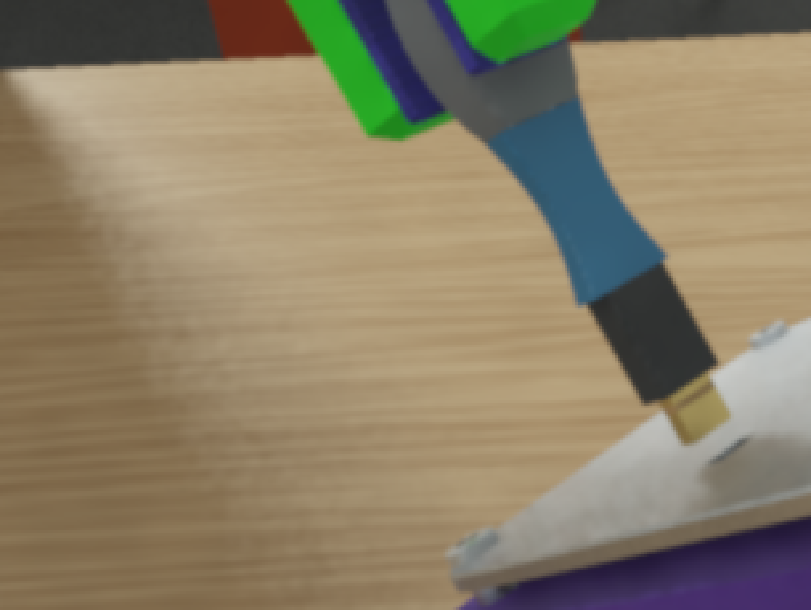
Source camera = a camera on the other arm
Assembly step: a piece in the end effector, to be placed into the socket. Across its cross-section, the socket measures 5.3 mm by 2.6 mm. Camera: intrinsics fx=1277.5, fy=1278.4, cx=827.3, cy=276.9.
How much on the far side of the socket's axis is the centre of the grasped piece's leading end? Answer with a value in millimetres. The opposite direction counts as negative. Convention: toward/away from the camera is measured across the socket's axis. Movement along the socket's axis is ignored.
+1.2
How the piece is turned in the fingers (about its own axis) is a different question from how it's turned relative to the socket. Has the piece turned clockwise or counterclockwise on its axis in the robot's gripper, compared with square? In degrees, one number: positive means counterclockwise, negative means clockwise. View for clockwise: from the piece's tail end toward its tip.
-9
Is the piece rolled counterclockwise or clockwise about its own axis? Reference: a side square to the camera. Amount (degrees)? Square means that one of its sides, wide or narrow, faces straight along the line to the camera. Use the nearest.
Counterclockwise, 29°
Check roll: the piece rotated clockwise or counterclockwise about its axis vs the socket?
Clockwise
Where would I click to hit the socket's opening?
(730, 449)
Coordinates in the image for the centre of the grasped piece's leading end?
(708, 431)
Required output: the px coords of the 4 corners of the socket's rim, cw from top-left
(705, 465), (739, 438), (756, 433), (721, 460)
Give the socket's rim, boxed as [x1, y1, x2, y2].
[705, 433, 756, 465]
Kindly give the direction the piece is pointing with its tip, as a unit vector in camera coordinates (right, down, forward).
[0.48, 0.87, 0.11]
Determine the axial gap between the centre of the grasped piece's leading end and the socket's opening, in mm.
2.4 mm
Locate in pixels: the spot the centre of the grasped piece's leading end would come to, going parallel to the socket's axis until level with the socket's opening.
(720, 452)
